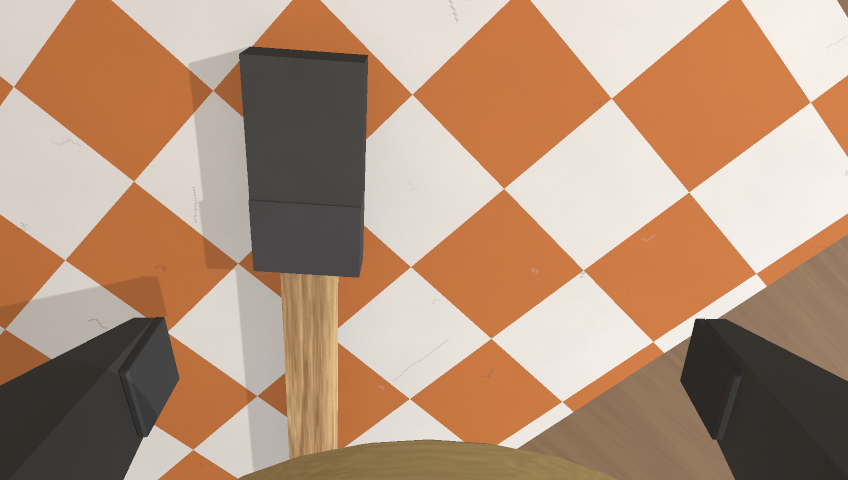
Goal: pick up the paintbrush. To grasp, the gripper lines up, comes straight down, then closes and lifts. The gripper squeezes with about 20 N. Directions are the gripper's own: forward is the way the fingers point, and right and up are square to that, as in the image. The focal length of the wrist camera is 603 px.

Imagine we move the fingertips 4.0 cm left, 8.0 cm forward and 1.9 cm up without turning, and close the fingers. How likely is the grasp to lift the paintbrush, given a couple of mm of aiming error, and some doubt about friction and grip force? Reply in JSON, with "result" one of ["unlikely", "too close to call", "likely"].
{"result": "too close to call"}

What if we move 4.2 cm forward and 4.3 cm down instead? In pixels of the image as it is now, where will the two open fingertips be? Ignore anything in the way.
(255, 376) and (602, 377)

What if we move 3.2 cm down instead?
(201, 464) and (657, 466)

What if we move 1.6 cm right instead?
(252, 348) and (767, 349)

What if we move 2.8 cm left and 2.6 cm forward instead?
(97, 279) and (526, 280)

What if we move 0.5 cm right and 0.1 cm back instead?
(196, 351) and (715, 353)

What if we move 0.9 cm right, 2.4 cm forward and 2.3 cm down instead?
(260, 362) and (666, 363)

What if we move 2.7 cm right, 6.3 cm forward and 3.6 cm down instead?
(355, 315) and (675, 316)
